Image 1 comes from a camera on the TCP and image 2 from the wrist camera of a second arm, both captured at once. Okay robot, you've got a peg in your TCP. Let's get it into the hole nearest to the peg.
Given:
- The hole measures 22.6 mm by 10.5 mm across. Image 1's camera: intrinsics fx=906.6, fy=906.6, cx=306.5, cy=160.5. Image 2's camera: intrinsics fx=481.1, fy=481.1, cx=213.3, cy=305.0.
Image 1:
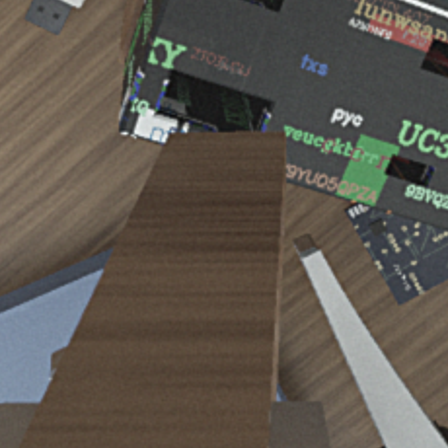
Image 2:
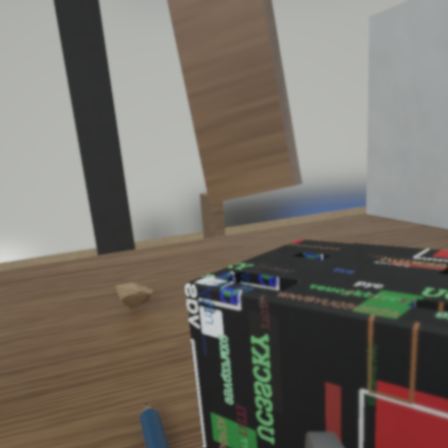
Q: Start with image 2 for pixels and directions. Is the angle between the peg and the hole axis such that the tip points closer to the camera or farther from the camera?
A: closer
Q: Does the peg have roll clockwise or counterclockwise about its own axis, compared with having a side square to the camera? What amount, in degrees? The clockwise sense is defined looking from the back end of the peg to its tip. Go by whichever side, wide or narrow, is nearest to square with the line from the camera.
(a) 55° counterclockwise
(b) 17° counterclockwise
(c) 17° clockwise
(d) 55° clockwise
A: c
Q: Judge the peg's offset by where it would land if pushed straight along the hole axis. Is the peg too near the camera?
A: Yes
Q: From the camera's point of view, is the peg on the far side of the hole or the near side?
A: The near side
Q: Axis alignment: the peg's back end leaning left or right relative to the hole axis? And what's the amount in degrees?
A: left, 7°
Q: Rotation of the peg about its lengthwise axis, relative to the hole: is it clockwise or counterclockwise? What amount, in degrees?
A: counterclockwise, 21°
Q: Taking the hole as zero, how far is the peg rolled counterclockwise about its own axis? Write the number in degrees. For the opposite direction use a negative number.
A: +21
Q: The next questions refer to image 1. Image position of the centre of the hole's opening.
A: (215, 108)
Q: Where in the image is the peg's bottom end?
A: (228, 157)
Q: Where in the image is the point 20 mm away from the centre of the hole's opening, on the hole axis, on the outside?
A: (221, 142)
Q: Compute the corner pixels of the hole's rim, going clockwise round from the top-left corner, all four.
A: (172, 69), (272, 102), (255, 145), (156, 115)
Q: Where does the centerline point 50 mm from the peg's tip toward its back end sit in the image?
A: (201, 269)
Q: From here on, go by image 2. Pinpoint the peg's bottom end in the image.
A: (255, 193)
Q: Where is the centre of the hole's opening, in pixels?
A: (259, 278)
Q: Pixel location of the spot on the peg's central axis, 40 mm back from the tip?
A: (224, 24)
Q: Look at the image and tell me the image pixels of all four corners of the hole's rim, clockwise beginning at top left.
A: (216, 278), (239, 269), (305, 278), (282, 289)
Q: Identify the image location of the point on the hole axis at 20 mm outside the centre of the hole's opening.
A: (255, 205)
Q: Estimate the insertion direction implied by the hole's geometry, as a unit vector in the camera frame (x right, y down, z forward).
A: [0.09, 0.94, 0.33]
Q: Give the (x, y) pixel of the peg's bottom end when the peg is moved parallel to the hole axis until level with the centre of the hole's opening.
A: (261, 280)
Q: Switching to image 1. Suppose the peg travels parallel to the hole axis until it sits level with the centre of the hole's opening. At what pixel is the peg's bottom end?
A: (219, 117)
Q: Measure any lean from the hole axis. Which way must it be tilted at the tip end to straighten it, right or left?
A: left
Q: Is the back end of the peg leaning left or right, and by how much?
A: Left, 8°
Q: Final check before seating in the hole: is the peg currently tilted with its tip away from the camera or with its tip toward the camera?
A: It is tilted with its tip 5° away from the camera.
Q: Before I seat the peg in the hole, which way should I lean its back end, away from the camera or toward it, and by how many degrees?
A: Away from the camera, by 5 degrees.
